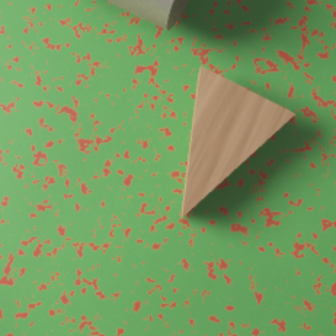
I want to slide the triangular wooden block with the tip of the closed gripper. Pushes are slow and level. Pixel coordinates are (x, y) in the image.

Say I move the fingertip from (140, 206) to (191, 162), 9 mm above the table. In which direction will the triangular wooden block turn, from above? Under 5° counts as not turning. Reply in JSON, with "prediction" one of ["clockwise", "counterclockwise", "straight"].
{"prediction": "counterclockwise"}
